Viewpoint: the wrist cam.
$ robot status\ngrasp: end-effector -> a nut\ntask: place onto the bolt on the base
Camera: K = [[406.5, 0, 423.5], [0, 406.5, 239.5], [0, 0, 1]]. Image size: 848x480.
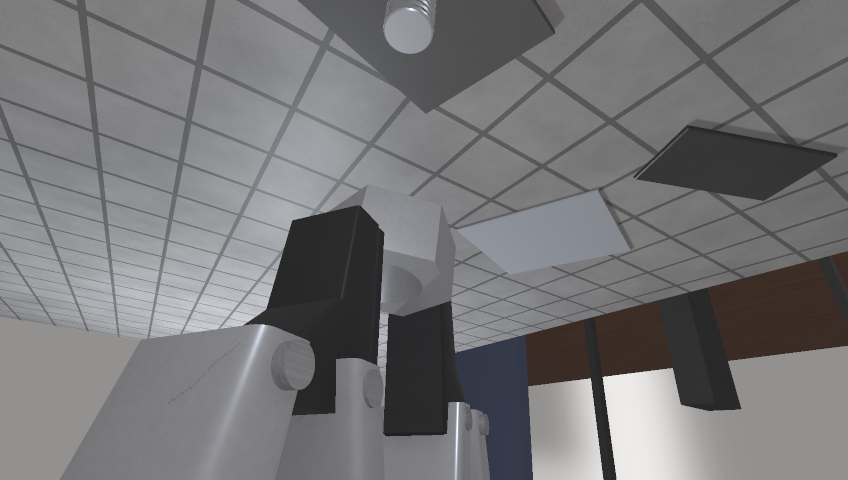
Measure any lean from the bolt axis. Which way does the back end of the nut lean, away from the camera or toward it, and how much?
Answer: Toward the camera, 6 degrees.
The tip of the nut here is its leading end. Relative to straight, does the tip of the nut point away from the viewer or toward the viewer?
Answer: away
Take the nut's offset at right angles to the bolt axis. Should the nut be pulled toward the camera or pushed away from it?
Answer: pushed
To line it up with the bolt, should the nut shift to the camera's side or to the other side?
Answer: the other side
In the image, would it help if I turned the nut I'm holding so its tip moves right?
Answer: No
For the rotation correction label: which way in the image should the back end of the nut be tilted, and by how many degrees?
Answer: Right, 4°
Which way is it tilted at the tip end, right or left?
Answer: right
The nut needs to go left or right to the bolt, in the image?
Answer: Left
